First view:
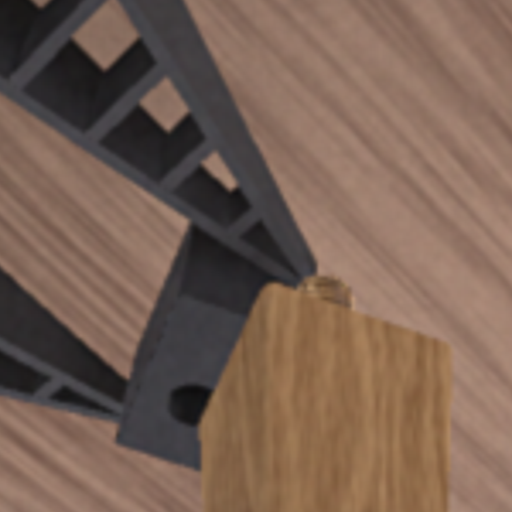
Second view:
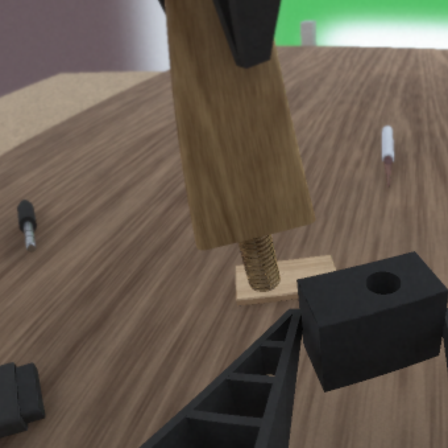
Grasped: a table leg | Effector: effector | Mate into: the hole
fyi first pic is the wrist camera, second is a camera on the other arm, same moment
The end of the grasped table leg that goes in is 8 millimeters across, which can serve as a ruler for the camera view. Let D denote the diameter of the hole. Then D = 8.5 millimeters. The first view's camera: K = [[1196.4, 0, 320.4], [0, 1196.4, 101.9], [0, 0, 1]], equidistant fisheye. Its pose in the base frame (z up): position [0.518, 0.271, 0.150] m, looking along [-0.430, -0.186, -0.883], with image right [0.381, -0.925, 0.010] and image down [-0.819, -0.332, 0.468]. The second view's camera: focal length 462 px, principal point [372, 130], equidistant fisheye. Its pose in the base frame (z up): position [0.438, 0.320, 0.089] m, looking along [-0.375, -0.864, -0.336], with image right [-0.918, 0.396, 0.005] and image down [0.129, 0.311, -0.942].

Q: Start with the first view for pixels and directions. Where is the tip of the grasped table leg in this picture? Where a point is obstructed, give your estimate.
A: [323, 297]

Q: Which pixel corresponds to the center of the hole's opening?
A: [194, 405]

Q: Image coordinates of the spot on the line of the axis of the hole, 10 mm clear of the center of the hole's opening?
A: [187, 452]

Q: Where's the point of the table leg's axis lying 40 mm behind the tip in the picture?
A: [323, 490]

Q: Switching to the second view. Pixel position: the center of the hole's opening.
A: [383, 282]

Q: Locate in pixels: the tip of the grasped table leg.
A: [264, 281]

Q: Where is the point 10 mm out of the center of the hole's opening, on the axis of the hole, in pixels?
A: [384, 249]

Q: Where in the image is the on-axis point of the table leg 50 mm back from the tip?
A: [223, 77]

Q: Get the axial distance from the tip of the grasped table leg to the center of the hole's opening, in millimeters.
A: 0 mm

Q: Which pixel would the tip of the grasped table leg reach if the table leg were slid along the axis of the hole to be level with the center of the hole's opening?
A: [265, 283]

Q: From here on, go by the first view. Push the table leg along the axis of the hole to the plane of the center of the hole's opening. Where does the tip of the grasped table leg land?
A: [323, 295]

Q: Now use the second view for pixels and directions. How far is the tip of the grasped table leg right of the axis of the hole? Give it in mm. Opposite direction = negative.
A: -28

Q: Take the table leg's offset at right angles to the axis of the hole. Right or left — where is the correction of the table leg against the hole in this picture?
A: Right

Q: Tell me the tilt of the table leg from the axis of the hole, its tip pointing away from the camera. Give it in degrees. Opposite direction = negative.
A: 2

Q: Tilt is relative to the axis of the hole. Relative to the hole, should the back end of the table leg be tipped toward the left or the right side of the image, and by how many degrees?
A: Toward the right side, 4 degrees

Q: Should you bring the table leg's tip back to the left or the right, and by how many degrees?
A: The left, 4°
